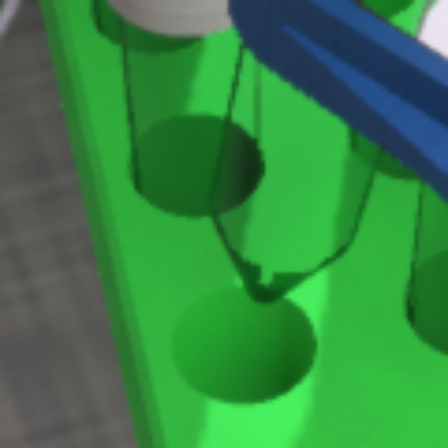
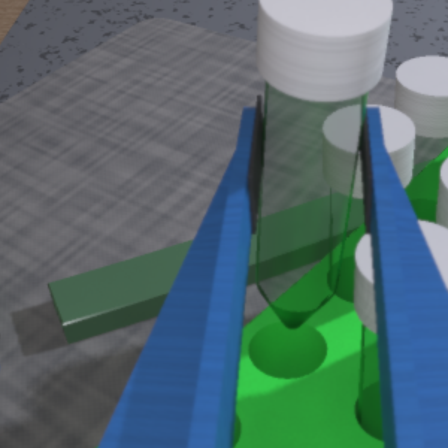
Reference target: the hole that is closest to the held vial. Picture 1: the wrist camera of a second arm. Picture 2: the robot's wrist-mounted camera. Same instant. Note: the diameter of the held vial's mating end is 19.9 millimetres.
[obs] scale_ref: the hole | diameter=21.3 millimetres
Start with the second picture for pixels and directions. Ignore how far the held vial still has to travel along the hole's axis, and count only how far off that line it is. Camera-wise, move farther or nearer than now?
Farther
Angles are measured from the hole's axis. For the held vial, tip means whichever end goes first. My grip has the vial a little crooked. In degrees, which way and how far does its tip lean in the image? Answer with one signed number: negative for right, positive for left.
4°
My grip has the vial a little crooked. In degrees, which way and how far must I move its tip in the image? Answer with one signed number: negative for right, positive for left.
-4°
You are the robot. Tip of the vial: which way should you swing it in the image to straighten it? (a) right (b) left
a
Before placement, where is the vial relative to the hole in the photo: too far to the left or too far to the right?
It's too far to the right.
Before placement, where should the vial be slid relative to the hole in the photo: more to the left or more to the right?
It should be slid more to the left.
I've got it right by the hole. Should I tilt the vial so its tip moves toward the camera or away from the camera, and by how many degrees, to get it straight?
Tip toward the camera, 8°
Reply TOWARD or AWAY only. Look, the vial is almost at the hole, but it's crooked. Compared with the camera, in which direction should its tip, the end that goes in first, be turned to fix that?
TOWARD
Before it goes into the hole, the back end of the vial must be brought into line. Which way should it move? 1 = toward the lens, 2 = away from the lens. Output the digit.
2
